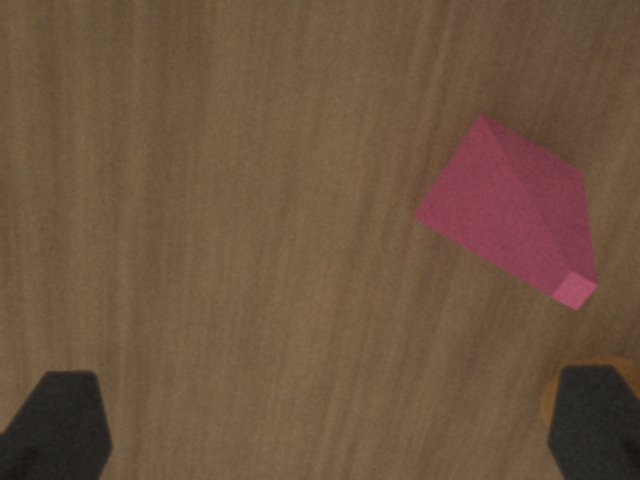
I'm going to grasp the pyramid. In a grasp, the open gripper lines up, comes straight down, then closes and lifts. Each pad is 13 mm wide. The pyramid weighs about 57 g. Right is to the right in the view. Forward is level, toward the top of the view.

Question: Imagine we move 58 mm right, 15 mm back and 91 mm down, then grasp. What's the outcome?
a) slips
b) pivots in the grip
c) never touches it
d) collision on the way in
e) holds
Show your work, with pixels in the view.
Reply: Open fingertips: [398, 250] and [622, 247]
Their height above the table: 44 mm
Way in: clear.
The fingers overlap it by 31 mm from their tips.
Width at the pads: 31 mm
Once gripped, the pads press on it about 20° from head-on.
Weight: about 57 g
Center of mass: [513, 216], 2 mm horizontally from the middle of where it's gripped
The pads can hold that.
Answer: e

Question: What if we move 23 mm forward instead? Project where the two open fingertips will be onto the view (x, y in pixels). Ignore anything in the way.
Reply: [81, 282] and [580, 275]

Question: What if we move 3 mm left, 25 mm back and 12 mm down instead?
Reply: [131, 468] and [491, 465]

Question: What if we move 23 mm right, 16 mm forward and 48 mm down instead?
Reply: [273, 205] and [590, 200]
